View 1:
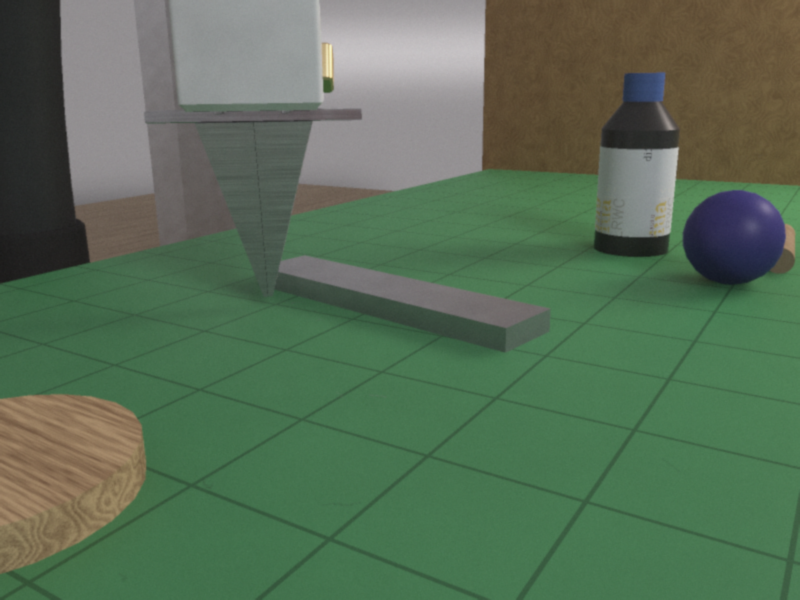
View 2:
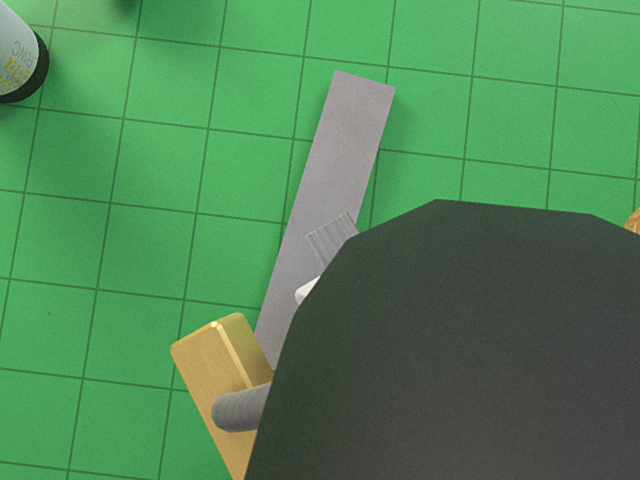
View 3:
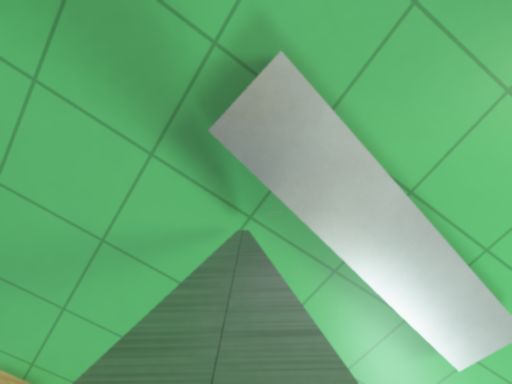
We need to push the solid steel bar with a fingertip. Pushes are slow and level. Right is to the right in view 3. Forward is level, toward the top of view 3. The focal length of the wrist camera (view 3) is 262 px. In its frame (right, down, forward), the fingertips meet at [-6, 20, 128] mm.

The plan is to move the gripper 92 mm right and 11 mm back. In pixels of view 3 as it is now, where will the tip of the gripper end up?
[428, 253]

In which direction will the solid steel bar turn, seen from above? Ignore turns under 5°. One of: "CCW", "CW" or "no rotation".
no rotation

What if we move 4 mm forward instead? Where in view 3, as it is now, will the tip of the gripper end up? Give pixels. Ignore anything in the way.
[243, 226]
